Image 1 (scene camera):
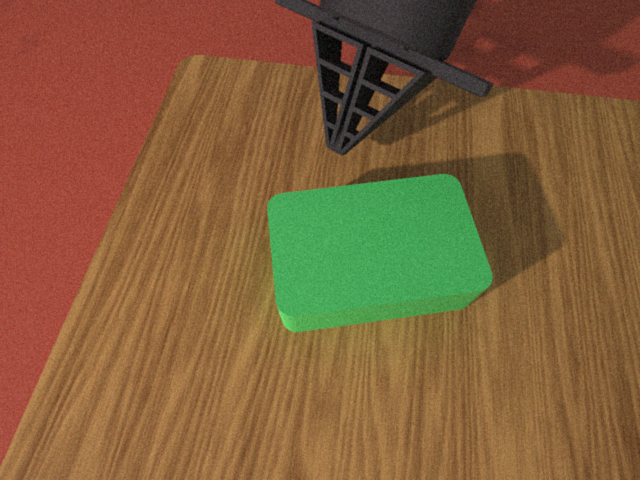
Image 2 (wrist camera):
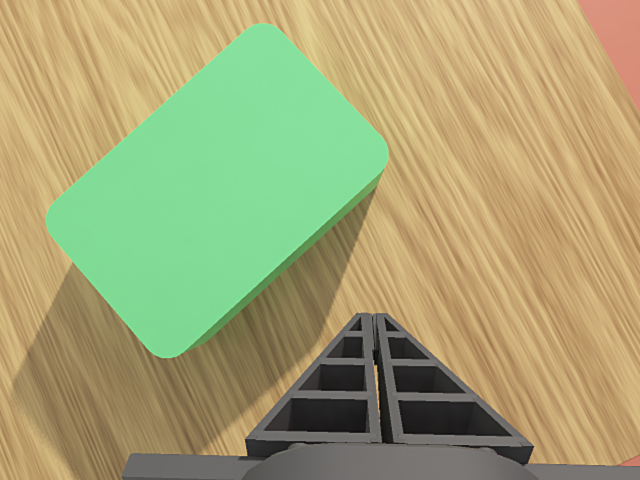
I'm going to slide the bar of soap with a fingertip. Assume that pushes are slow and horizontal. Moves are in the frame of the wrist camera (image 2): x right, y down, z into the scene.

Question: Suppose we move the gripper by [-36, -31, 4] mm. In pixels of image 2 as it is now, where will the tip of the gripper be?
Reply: [253, 219]

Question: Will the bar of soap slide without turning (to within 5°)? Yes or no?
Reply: Yes

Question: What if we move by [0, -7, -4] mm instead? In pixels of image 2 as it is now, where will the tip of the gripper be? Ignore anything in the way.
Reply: [373, 297]

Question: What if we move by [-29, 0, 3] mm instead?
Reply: [276, 318]
